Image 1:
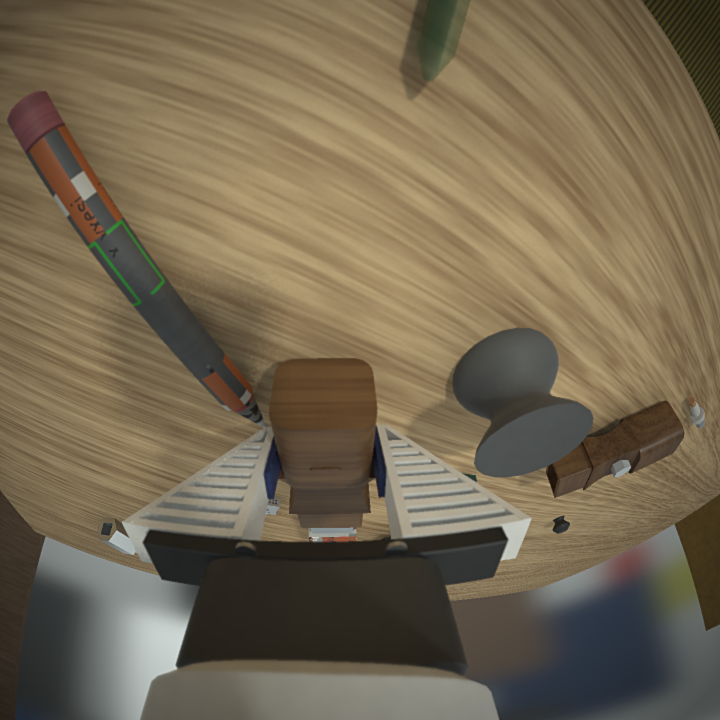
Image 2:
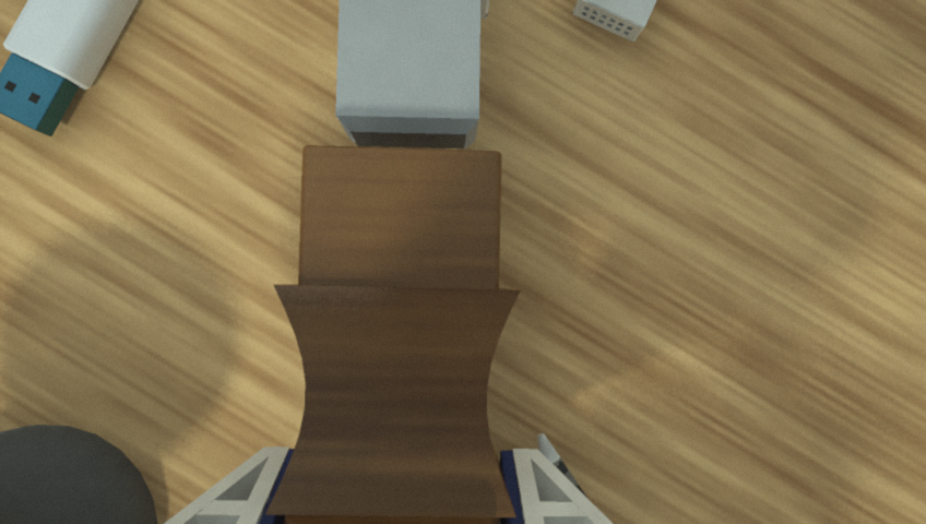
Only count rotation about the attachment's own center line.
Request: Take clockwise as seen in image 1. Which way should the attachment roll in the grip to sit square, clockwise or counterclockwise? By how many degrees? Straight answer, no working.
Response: 0°

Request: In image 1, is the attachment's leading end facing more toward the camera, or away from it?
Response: away

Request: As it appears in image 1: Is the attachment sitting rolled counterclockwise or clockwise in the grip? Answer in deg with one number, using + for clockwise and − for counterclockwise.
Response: 0
